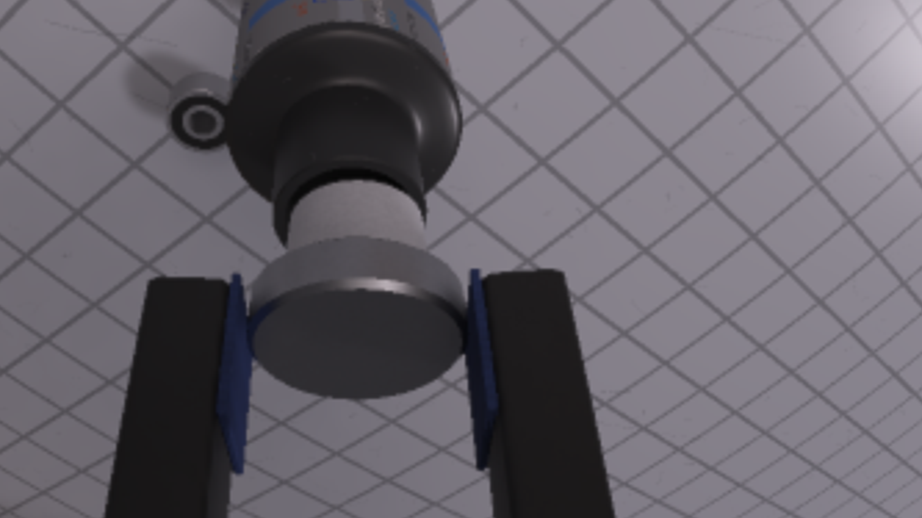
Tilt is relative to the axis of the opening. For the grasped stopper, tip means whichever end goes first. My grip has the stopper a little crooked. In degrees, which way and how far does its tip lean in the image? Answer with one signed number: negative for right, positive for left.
-2.7°

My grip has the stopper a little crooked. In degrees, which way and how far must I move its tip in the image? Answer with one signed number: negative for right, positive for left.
2.7°

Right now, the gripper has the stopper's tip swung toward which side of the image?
Right

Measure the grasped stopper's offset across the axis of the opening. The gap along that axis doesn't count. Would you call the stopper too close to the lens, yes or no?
Yes

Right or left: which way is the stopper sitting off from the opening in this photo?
right

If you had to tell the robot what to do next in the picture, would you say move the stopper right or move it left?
I'd say move it left.

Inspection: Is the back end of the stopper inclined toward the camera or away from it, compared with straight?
The back end is inclined 8.9° away from the camera.

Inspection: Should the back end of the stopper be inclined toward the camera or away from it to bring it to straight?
The back end should be inclined 8.9° toward the camera.

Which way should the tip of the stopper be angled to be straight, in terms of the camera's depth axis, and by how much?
Away from the camera, 8.9°
